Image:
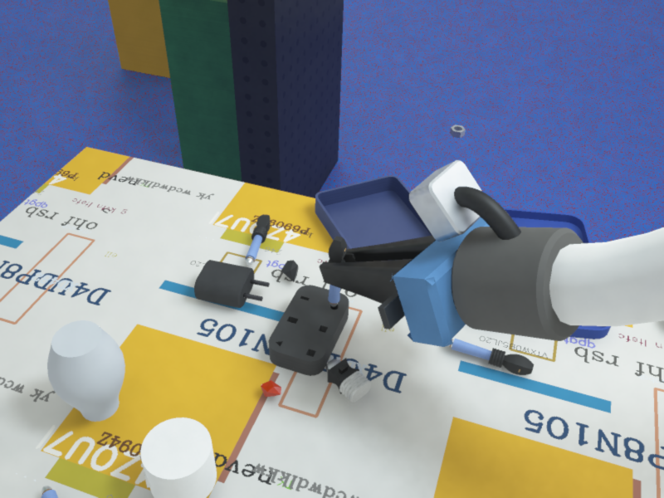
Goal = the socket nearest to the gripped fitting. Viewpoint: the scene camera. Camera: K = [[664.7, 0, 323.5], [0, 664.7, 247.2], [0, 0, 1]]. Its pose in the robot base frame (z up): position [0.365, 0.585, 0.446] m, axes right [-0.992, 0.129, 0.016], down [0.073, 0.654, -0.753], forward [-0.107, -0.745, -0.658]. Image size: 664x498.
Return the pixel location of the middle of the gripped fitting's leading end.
(333, 304)
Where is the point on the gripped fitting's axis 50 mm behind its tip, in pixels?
(336, 261)
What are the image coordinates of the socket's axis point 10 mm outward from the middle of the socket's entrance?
(334, 298)
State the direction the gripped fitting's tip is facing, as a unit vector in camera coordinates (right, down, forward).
[-0.05, 0.77, 0.63]
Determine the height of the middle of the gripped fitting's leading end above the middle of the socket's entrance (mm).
3.2 mm
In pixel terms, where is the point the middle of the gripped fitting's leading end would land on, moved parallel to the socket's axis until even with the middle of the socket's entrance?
(333, 307)
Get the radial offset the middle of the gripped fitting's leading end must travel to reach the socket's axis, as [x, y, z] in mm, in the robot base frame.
[-1.0, -0.9, 0.0]
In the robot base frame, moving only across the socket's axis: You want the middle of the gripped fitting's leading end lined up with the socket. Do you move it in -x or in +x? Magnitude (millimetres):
-x, 1.0 mm
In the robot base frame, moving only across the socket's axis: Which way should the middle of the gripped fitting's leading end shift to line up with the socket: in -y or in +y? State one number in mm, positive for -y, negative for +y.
+0.9
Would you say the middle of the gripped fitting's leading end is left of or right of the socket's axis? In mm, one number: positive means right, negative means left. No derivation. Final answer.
-0.8
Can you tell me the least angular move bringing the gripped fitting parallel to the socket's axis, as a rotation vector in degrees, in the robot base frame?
[-2, 2, 0]
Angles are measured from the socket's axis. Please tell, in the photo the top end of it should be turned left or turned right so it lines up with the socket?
left
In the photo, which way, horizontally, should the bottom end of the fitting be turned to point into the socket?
Right
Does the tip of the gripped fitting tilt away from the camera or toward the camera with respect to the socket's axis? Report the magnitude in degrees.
toward, 2°
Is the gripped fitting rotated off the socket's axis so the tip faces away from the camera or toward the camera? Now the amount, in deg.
toward, 2°
